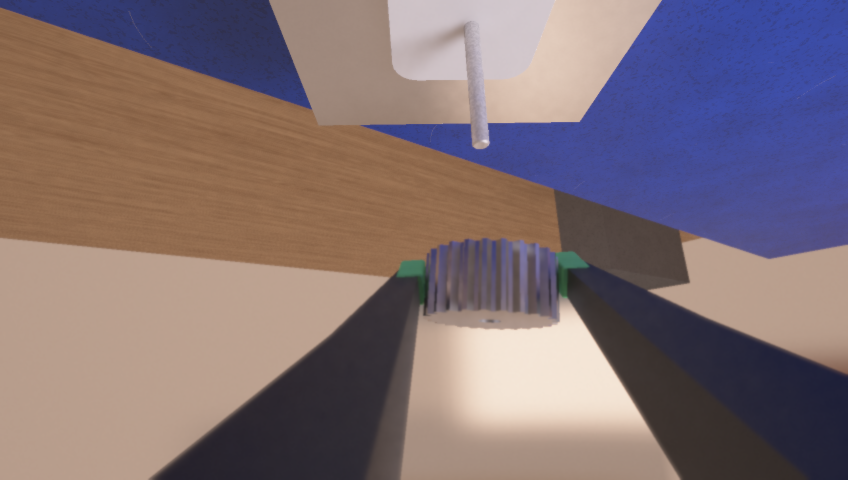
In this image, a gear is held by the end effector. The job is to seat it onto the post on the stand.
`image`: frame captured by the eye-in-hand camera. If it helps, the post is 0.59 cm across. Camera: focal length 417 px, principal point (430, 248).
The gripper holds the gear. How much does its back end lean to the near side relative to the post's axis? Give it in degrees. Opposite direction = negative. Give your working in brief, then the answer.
Leading end at (490, 259)
10 mm back along its center line: (490, 290)
If it were straight, that would be at (493, 290)
The difference has a component of 0.3 px to the near side
At about 0.54 px/mm, that's 0.3 / 0.54 = 0.6 mm
Its back end leans asin(0.6 / 10) = 3° that way, so its leading end points to the far side
=> 3
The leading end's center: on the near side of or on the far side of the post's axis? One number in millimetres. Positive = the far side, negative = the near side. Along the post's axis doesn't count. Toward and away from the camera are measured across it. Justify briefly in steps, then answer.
Leading end at (490, 259), post at (480, 145)
Gap along the axis ≈ 41.0 mm
Pushed straight on, it lands at (481, 143)
Its miss has a component of 2.5 px to the near side
Scale that way ≈ 1.45 px/mm
Offset = 2.5 / 1.45 = 1.7 mm
=> -1.7
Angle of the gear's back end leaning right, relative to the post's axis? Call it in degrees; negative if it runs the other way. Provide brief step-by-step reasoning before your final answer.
Leading end at (490, 259)
10 mm back along its center line: (490, 290)
If it were straight, that would be at (493, 290)
The difference has a component of 2.9 px left
At about 3.26 px/mm, that's 2.9 / 3.26 = 0.9 mm
Its back end leans asin(0.9 / 10) = 5° that way, so its leading end points right
=> -5
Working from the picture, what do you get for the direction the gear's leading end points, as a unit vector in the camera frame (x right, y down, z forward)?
[0.06, -0.95, 0.30]
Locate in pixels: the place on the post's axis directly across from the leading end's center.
(490, 260)
